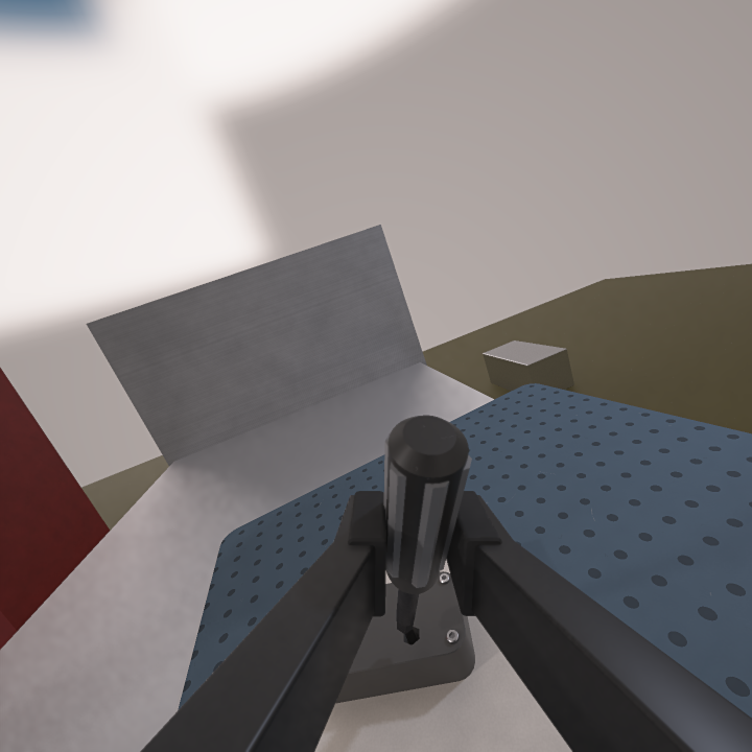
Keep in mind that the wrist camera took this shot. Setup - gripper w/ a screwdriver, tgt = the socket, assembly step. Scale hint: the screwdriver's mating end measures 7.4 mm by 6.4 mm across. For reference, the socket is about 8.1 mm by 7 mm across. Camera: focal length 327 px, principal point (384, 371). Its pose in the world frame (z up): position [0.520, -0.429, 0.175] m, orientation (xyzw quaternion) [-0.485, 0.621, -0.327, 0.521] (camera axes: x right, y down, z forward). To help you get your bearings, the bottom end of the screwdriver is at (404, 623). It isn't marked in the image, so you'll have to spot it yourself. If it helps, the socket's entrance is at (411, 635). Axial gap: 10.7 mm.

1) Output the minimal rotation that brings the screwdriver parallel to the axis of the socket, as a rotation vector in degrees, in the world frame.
[-19, 21, 0]
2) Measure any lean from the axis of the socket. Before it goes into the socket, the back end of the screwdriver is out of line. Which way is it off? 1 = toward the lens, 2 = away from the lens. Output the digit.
1
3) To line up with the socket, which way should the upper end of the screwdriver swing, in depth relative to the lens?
Away from the lens
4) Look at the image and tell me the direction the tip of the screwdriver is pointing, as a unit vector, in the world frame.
[0.36, 0.32, -0.88]
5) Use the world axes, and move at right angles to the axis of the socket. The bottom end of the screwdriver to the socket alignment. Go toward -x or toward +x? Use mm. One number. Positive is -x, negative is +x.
-2.9
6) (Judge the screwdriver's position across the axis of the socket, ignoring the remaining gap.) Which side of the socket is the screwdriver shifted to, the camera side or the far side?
The camera side, 2.8 mm.
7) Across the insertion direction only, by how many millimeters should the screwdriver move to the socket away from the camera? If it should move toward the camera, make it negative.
+2.8 mm
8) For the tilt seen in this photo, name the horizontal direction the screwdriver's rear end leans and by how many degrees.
Right, 10°
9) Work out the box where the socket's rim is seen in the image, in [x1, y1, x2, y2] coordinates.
[403, 626, 419, 645]
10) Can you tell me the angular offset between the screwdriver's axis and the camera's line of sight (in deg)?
17
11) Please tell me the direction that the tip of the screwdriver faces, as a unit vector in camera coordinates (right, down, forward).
[-0.01, 0.81, 0.59]
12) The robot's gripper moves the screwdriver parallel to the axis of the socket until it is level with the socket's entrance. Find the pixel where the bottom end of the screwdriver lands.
(412, 642)
